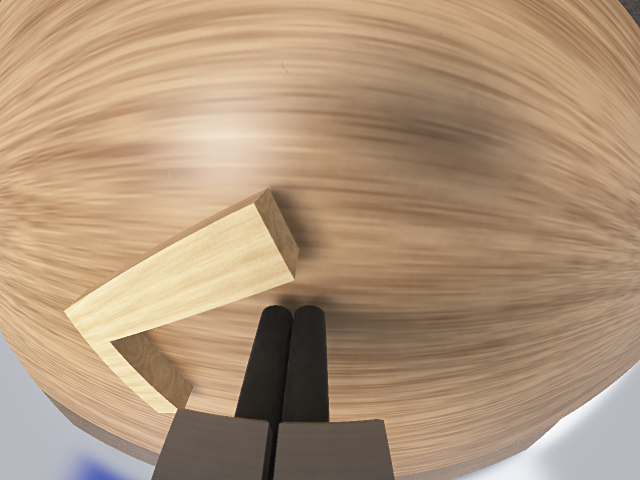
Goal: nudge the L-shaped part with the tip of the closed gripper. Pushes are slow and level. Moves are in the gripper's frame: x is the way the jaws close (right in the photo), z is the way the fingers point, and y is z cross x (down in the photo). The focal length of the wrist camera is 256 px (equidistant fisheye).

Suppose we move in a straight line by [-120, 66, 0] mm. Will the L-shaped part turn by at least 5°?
Yes.

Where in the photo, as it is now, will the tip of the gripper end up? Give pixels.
[126, 382]

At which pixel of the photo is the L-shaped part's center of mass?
[144, 321]

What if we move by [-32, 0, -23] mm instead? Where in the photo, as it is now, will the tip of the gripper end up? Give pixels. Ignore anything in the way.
[196, 365]
